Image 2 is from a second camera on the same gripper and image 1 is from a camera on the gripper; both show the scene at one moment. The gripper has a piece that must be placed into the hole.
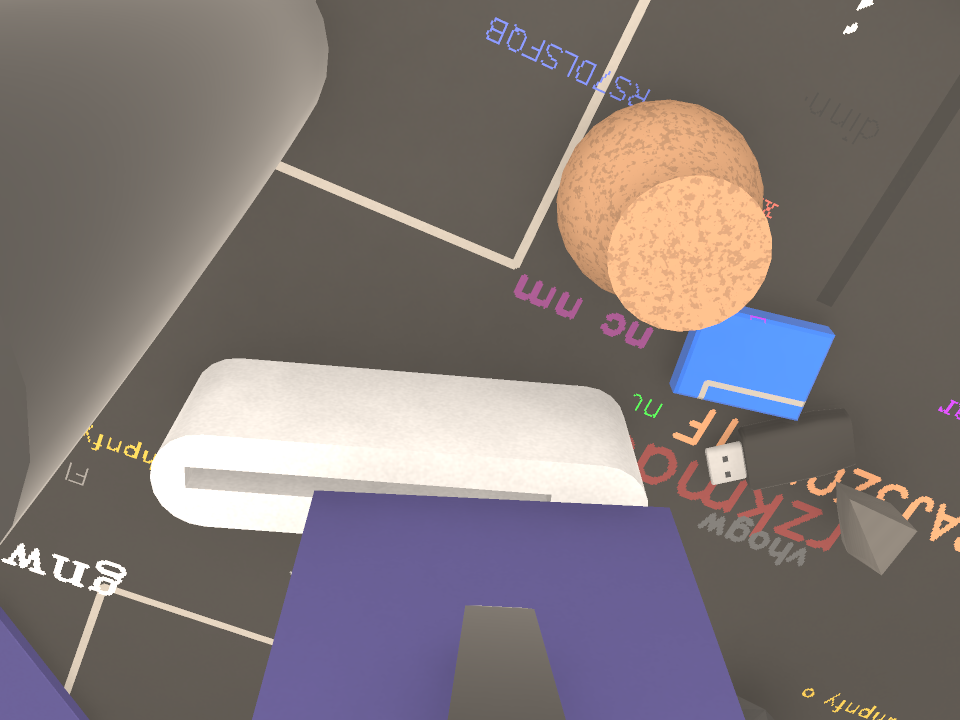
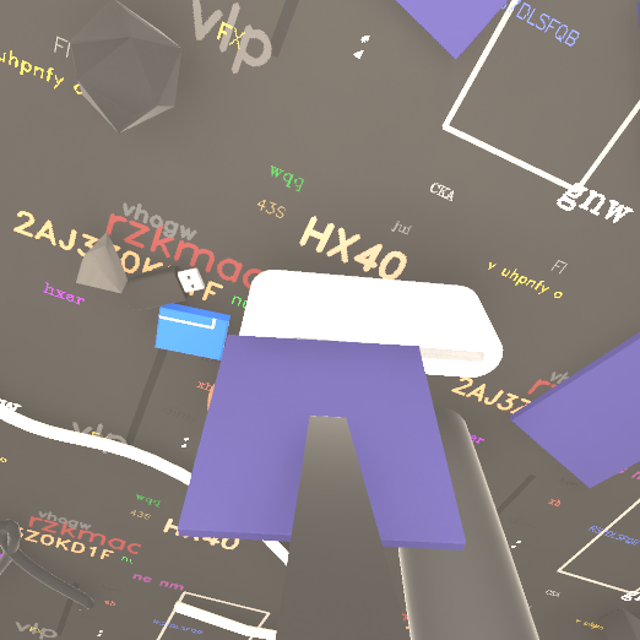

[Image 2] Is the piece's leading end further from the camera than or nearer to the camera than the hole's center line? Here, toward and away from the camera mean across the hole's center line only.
Nearer
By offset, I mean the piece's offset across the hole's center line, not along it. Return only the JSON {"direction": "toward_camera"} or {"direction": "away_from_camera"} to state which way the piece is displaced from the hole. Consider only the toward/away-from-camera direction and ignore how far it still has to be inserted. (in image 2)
{"direction": "toward_camera"}
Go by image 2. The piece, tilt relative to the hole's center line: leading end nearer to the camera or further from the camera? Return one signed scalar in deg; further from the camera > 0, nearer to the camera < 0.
-2.2
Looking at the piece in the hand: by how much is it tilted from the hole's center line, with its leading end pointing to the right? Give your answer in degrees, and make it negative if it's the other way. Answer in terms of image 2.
0.7
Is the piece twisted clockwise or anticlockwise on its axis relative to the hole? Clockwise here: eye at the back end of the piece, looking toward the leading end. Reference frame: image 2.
Anticlockwise
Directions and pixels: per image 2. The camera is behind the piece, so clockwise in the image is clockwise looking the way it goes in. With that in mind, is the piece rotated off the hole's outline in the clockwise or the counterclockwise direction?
It's rotated off in the counterclockwise direction.
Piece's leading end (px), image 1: x=492, y=505
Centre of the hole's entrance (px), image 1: x=369, y=491
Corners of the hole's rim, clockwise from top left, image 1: x=184, y=466, x=551, y=494, x=548, y=515, x=185, y=487
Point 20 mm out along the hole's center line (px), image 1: x=356, y=564
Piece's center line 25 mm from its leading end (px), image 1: x=496, y=595
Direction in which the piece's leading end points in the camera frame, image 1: [-0.01, -0.39, 0.92]
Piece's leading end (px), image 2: x=323, y=343
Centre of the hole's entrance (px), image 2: x=388, y=349
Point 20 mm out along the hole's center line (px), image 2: x=396, y=392
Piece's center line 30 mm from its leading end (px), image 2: x=323, y=413
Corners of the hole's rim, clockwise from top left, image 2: x=293, y=336, x=485, y=352, x=482, y=362, x=292, y=347
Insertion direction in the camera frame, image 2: [0.01, -0.50, 0.87]
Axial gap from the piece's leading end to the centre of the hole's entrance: 0.000 m
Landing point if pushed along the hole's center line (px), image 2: x=323, y=342
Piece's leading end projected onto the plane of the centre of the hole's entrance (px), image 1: x=492, y=504
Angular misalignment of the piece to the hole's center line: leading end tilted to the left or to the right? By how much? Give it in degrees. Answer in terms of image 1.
Left, 0.2°
